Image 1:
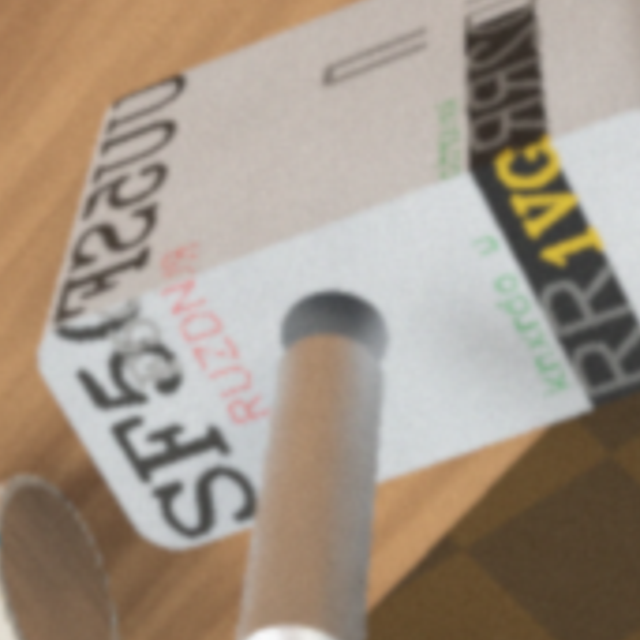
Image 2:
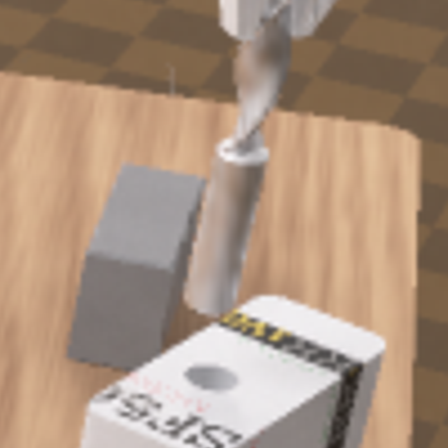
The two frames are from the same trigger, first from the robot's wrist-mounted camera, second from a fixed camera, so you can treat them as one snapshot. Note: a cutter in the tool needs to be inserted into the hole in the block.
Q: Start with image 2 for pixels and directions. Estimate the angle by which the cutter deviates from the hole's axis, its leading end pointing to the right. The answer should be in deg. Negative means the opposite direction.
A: -1

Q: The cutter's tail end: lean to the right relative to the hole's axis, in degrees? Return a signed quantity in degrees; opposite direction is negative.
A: 1

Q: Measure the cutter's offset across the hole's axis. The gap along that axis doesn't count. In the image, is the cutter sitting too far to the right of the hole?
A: No

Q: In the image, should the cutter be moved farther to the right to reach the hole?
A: Yes

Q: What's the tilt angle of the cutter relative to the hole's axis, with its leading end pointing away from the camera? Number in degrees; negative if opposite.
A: 4

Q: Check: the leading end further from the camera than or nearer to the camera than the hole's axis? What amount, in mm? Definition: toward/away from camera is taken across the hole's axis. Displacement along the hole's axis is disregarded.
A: 4.5 mm further

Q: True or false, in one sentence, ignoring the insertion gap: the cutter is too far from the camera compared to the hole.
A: True, it is too far from the camera.
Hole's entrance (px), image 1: [334, 336]
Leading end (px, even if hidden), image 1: [331, 370]
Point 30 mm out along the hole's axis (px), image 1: [317, 577]
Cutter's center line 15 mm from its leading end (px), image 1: [316, 502]
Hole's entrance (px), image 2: [211, 377]
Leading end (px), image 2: [208, 304]
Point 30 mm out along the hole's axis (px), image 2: [243, 229]
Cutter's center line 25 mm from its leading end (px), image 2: [235, 183]
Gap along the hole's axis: 12.2 mm
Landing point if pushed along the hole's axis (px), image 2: [196, 363]
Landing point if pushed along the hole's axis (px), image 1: [337, 284]

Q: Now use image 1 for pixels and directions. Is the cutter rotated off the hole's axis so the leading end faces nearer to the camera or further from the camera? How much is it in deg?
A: 3° nearer

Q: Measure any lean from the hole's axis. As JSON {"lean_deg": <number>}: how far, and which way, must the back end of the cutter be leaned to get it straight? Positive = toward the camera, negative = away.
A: {"lean_deg": 3}
